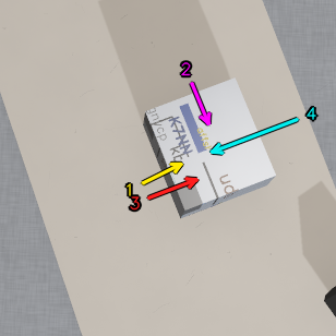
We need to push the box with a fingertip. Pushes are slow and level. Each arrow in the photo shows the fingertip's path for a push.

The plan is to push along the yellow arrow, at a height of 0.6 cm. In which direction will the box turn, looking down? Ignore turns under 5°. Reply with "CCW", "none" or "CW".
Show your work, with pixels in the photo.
The push goes from (143, 183) to (181, 164).
In the photo, it goes mostly right.
The center of mass is at (207, 149). Projected to the push's height, it's at (205, 153).
The push's line passes through the center of mass.
Pushing right, through the center of mass, slides it with almost no turn.
Answer: none
